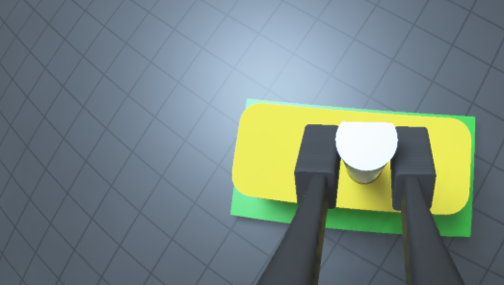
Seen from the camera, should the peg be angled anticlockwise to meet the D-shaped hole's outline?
No
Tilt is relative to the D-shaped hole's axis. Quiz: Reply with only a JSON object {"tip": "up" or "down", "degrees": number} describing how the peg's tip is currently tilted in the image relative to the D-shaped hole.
{"tip": "up", "degrees": 2}
